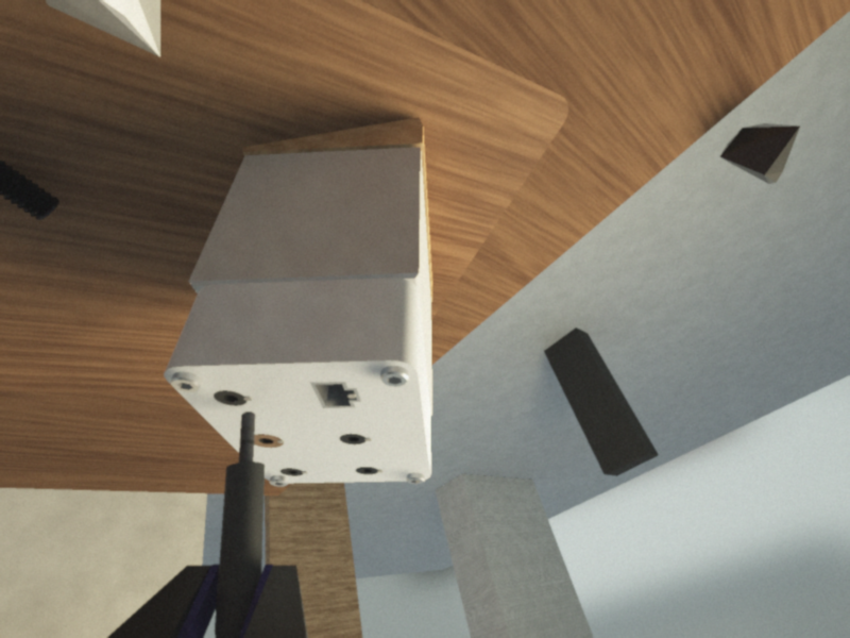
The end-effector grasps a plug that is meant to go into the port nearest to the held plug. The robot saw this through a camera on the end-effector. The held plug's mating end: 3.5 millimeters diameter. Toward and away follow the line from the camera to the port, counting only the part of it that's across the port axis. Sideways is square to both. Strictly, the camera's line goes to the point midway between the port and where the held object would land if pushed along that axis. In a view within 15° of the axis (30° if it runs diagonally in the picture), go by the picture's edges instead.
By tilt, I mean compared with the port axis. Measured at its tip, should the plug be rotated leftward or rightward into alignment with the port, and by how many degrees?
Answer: Rightward, 11°
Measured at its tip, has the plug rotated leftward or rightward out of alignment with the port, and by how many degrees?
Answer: Leftward, 11°
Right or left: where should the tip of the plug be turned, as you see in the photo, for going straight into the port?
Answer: right
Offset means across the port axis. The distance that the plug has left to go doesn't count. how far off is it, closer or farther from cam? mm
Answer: farther, 2.9 mm
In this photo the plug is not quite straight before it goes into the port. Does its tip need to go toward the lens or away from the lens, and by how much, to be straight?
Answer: Away from the lens, 3°
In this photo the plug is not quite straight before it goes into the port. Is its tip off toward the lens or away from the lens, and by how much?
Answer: Toward the lens, 3°
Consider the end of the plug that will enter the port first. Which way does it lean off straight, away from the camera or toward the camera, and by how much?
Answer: Toward the camera, 3°
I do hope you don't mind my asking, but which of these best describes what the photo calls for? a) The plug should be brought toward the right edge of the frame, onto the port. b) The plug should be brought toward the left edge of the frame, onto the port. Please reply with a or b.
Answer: b
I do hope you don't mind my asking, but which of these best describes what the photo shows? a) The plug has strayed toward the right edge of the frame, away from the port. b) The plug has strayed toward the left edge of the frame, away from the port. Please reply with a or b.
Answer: a
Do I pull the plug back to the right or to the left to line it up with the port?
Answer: left
